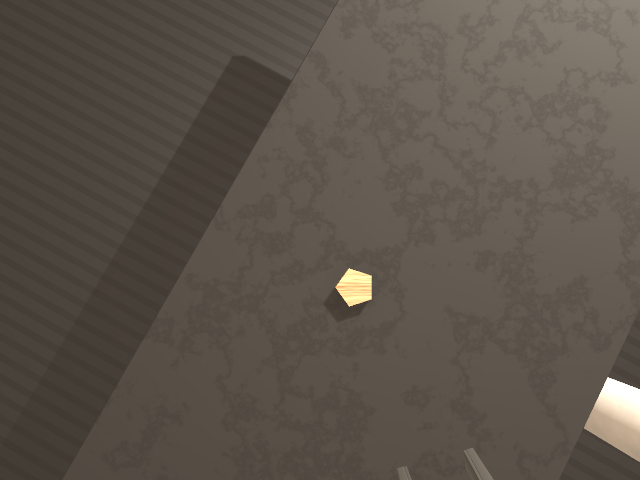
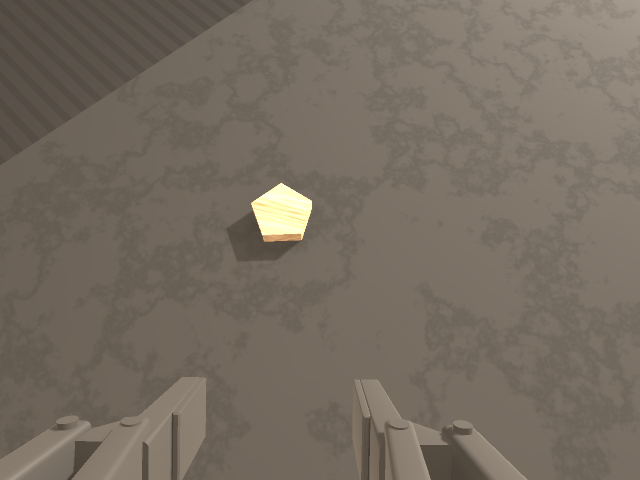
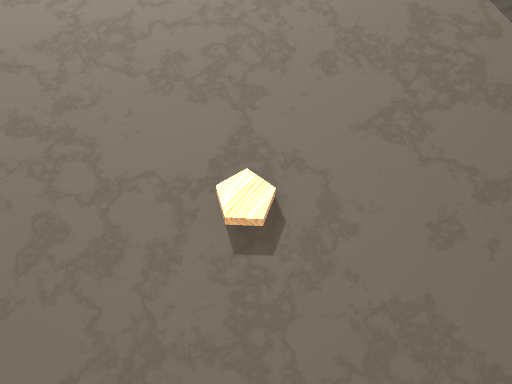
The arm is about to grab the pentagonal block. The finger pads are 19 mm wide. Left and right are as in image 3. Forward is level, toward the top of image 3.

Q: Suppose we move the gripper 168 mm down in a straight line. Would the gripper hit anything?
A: Yes
